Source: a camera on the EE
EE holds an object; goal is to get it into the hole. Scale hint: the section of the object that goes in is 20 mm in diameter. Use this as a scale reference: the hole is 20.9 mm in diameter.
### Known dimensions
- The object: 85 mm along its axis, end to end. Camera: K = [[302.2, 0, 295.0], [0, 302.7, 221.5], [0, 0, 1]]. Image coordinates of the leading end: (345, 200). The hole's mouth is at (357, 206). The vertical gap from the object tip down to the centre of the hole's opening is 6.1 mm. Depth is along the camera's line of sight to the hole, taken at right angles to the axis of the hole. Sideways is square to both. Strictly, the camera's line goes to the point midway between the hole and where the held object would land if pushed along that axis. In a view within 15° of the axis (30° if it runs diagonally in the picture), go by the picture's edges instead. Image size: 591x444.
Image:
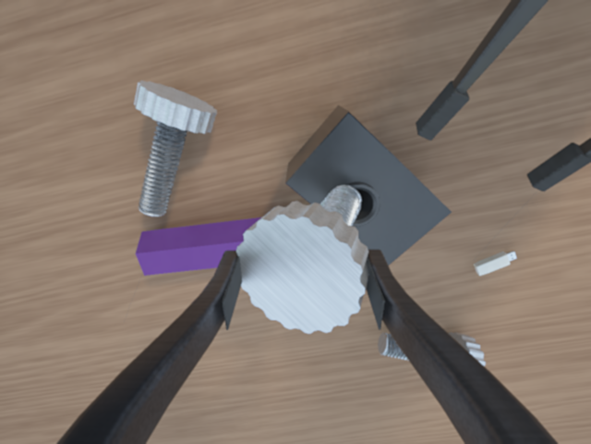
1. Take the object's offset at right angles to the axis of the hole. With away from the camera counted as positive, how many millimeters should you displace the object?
9.0 mm

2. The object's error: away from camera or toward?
Toward the camera.

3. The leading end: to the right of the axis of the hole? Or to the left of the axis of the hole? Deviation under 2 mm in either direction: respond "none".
left

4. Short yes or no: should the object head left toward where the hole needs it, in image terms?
No

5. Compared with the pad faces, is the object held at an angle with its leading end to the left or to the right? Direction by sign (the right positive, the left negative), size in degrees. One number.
19.3

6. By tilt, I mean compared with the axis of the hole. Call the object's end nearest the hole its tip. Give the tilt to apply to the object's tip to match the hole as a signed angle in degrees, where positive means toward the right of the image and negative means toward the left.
-17.1°

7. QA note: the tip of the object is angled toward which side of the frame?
Right

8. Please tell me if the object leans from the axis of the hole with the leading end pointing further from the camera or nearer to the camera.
further

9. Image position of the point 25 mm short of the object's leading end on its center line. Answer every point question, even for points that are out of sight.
(335, 216)

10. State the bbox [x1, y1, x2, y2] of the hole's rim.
[340, 190, 374, 221]

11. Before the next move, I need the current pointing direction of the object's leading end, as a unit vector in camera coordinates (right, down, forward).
[0.35, -0.38, 0.86]

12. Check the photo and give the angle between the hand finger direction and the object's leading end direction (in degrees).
19.4

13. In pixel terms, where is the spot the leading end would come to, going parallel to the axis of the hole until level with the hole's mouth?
(343, 197)

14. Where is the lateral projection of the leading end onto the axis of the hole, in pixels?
(358, 209)
